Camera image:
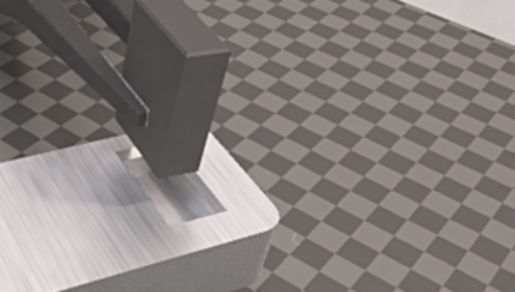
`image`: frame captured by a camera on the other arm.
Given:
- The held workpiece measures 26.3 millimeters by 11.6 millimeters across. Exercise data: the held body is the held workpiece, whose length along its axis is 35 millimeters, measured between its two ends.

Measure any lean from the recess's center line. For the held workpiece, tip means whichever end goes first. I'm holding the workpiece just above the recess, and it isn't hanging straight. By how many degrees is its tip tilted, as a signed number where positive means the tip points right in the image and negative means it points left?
-2.3°
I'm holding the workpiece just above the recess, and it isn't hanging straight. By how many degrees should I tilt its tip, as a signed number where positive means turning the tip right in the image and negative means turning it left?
2.3°
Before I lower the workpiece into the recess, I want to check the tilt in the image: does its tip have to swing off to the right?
Yes
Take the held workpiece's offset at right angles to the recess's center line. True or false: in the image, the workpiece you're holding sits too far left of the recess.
True
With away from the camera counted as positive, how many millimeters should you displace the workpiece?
-2 mm
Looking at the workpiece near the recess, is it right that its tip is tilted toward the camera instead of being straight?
Yes
